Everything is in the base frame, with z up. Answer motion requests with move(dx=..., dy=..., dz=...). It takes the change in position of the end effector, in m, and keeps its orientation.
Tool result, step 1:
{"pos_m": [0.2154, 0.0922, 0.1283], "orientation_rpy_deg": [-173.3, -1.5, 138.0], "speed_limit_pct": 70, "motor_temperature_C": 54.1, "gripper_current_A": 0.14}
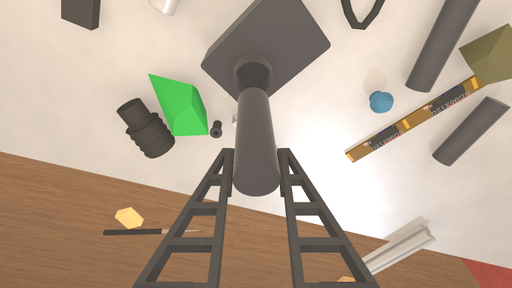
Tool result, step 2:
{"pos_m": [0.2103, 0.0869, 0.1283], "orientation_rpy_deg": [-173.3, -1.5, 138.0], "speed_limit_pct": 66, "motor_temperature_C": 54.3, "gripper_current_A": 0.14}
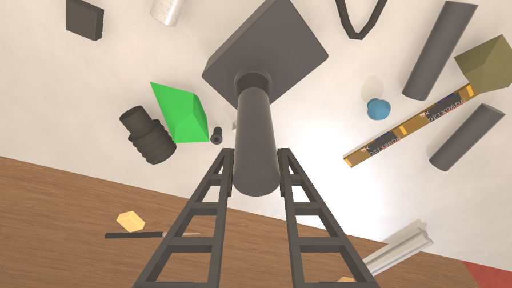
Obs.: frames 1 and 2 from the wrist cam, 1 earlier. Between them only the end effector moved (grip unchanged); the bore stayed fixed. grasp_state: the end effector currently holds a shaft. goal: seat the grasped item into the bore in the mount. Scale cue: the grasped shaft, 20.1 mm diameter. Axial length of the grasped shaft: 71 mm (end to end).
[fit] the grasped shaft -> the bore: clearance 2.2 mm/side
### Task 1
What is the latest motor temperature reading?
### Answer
54.3 C

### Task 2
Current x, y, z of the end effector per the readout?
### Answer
[0.2103, 0.0869, 0.1283]
